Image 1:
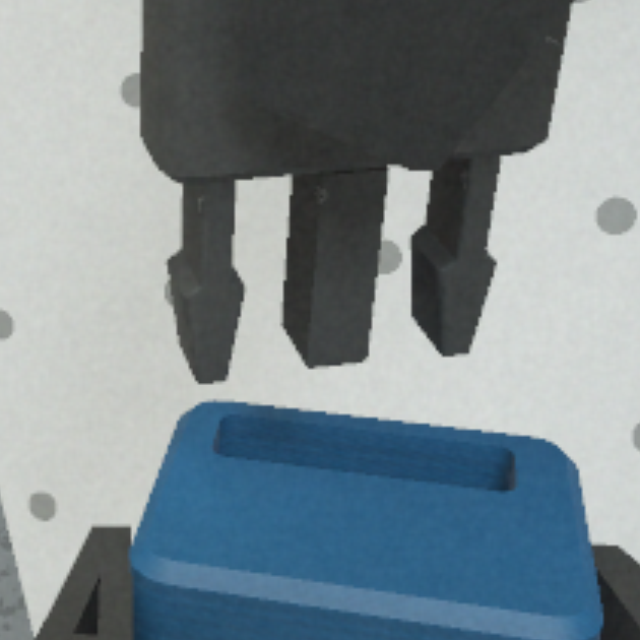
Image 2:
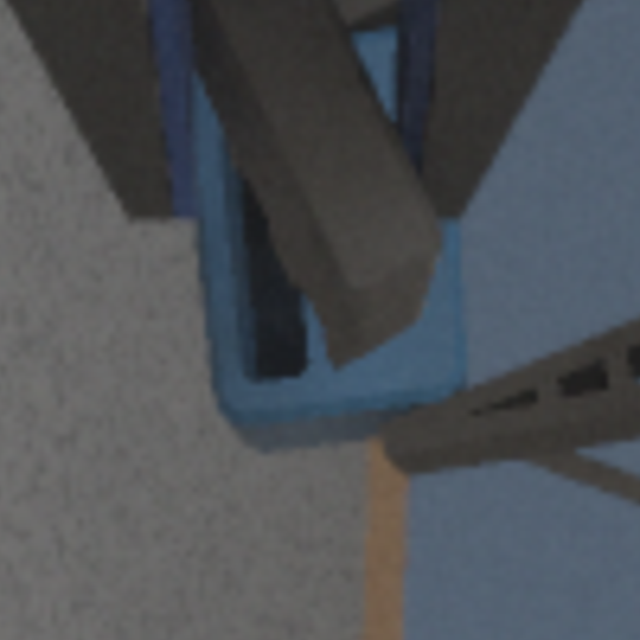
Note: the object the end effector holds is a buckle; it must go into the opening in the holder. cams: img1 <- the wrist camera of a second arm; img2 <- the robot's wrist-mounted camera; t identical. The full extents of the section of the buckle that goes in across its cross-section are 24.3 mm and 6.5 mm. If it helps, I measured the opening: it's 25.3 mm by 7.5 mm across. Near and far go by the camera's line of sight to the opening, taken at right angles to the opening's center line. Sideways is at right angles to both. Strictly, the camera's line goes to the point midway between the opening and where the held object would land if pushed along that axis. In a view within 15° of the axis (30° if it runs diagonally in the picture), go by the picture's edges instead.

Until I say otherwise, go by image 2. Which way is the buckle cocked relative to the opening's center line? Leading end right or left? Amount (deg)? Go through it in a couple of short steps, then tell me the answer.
Leading end at [310, 247]
30 mm back along its center line: [314, 133]
If it were straight, that would be at [277, 140]
The difference has a component of 37.6 px right
At about 12.65 px/mm, that's 37.6 / 12.65 = 3.0 mm
Its tail end leans asin(3.0 / 30) = 6° that way, so its leading end points left
So: left, 6 degrees
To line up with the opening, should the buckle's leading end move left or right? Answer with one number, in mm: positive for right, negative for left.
-4.5
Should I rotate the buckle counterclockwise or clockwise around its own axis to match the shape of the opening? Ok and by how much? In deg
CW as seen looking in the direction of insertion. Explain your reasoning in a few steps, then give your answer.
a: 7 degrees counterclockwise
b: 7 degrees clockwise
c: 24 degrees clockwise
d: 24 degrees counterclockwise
Across its leading end, its midline runs from [282, 266] to [338, 229]
Matched to the opening, that would run from [278, 251] to [342, 244]
So it's rolled about 24° counterclockwise
So: c
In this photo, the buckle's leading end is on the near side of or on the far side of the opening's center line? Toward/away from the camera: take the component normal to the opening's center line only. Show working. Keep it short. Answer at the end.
Image 2: leading end at [310, 247], opening at [263, 248]
Image 1: leading end at [322, 347], opening at [362, 451]
Let g be the gap along the axis, d the offset away from image 2's camera, and s the offset to the right in image 2
s ≈ 4.5 mm
In image 2 it looks -2.0 mm out along the axis: 0.27 g + 0.96 d - 0.04 s = -2.0
In image 1 it looks 7.7 mm out along the axis: 0.86 g + 0.14 d - 0.48 s = 7.7
Solving: g = 12.3 mm, d = -5.4 mm
So: near side
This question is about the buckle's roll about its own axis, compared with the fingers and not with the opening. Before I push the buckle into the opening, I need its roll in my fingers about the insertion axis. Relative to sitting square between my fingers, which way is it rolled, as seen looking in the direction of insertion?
Counterclockwise
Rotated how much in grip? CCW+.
+30°
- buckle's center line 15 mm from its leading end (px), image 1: [338, 172]
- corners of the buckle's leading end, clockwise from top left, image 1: [177, 340], [438, 312], [471, 354], [197, 385]
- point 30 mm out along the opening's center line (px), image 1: [400, 111]
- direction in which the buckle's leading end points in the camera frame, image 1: [0.02, 0.85, 0.53]
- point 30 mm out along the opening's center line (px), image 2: [223, 150]
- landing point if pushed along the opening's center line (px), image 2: [321, 281]
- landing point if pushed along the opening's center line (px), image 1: [310, 480]
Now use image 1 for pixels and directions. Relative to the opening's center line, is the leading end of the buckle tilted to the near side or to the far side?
far side
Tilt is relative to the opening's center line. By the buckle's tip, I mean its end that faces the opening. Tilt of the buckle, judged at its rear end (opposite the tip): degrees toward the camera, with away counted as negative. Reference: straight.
6°
